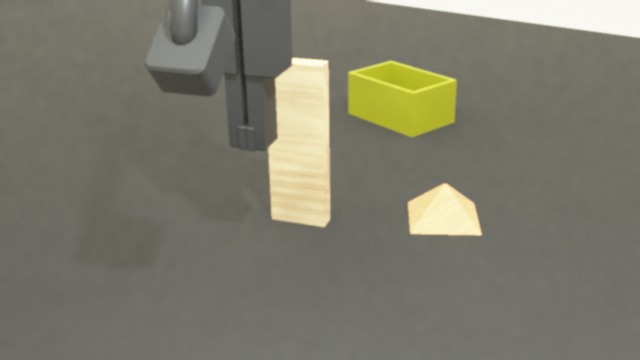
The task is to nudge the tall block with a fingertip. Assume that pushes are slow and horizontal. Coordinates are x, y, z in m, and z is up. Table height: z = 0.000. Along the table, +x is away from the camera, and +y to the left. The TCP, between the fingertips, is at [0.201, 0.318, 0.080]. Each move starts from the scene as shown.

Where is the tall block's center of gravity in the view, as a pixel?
[298, 143]

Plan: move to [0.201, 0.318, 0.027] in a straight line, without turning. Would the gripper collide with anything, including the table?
No

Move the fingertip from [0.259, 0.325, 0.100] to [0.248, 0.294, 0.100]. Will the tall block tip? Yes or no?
Yes
